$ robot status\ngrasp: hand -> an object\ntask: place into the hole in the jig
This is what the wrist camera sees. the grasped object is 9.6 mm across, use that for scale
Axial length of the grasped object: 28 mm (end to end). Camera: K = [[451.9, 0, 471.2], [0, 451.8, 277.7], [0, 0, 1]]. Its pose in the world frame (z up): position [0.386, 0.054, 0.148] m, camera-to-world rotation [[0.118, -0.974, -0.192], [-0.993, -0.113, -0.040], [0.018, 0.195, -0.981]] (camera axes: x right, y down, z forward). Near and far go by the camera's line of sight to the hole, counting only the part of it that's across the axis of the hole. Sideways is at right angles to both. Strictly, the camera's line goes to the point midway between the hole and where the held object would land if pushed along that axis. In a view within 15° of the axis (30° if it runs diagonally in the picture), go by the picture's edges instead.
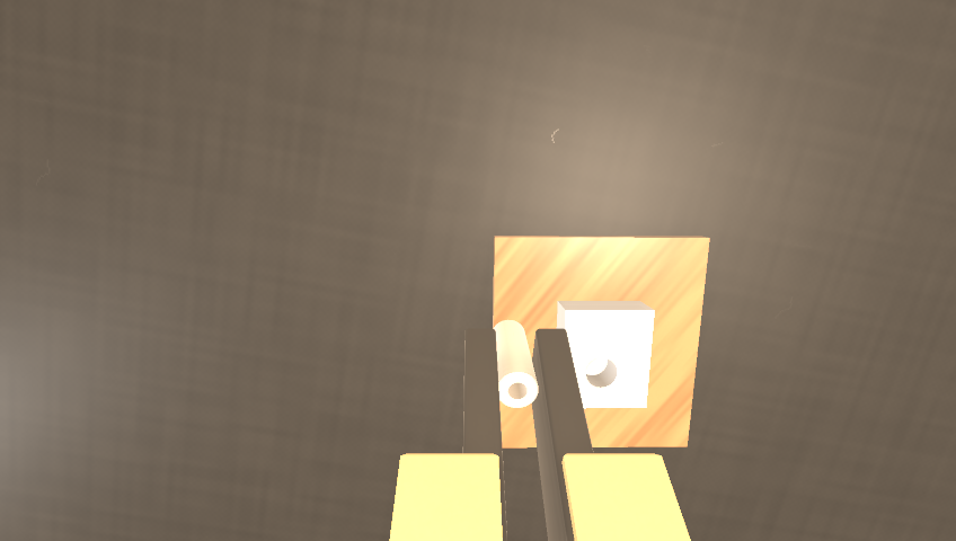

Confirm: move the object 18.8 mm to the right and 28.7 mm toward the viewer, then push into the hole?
Not yet. That move goes the wrong way. Swing the object's tail end 4.9° to the right and 6.4° toward the viewer, pivoting on its tip. Shift the object 18.8 mm to the right and 28.7 mm away from the viewer. Then guide it straight in.

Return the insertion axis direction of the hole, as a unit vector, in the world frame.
[0.00, 0.00, -1.00]

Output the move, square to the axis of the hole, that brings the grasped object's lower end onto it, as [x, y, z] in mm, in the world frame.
[-11.9, -32.2, 0.0]

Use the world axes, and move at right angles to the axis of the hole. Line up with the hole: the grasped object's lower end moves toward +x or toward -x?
-x

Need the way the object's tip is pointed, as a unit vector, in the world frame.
[0.14, 0.00, -0.99]

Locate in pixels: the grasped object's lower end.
[508, 334]

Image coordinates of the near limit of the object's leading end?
[500, 321]

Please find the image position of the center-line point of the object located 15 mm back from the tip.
[512, 361]

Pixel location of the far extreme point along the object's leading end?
[516, 347]

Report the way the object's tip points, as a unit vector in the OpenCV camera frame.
[0.00, -0.33, 0.94]

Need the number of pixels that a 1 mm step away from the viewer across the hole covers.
3.0

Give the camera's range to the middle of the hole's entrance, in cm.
15.0 cm

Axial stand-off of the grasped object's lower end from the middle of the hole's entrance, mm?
7.9 mm

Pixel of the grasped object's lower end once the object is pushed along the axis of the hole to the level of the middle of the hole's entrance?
[505, 326]

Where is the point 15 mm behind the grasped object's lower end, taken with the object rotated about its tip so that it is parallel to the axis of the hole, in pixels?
[514, 353]
